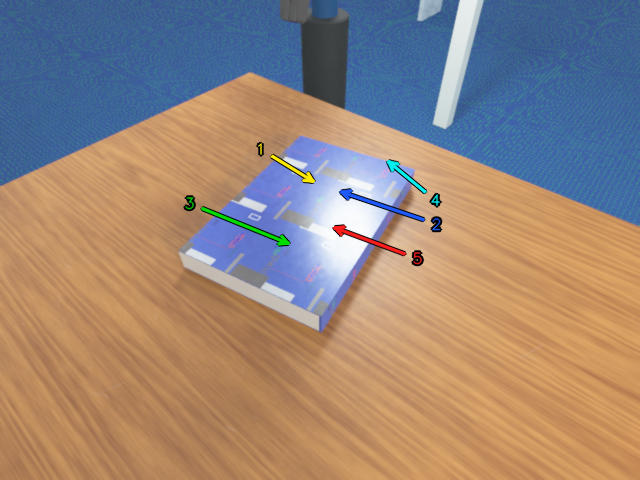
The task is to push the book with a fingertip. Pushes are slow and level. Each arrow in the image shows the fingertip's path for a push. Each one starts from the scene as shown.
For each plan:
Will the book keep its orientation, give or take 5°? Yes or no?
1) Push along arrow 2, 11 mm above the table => No
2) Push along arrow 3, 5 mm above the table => No
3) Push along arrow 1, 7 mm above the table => No
